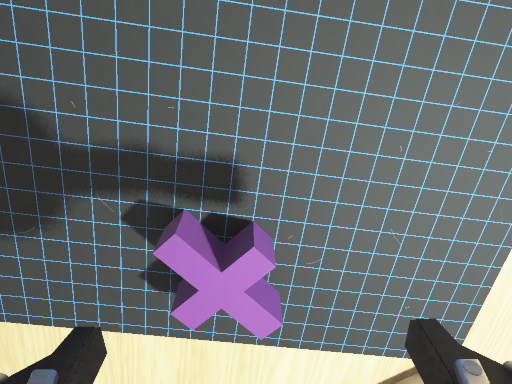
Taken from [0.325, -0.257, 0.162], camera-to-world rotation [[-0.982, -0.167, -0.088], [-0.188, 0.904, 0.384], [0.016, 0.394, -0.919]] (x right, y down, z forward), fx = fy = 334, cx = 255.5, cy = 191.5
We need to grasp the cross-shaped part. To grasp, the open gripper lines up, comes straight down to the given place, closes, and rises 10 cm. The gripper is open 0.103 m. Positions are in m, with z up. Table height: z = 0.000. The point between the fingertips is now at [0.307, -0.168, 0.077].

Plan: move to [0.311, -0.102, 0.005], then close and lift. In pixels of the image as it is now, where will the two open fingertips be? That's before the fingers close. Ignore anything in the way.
[143, 325] and [311, 321]

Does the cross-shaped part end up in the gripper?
No

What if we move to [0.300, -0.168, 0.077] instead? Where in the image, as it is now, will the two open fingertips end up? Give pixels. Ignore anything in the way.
[127, 344] and [426, 337]

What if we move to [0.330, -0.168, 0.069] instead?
[47, 313] and [336, 306]
